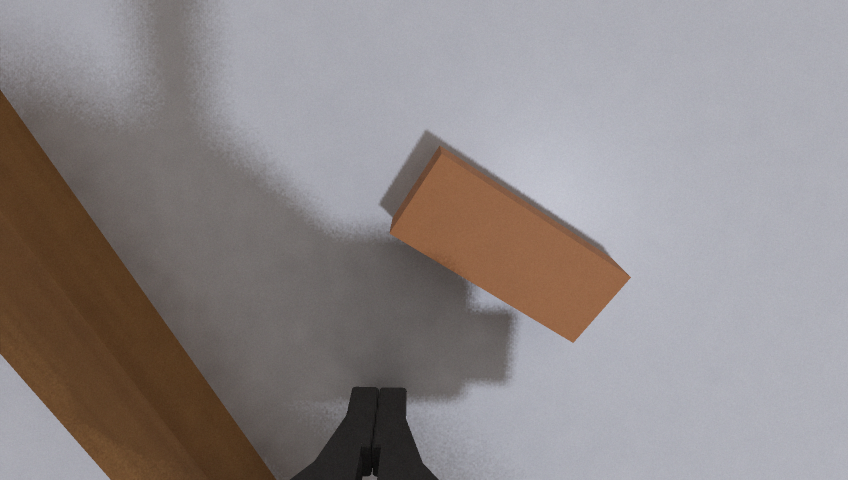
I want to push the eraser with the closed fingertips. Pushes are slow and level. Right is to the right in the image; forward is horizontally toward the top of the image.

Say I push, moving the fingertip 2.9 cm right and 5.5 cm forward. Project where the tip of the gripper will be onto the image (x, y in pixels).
[489, 219]

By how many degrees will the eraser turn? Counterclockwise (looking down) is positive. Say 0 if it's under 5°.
-27
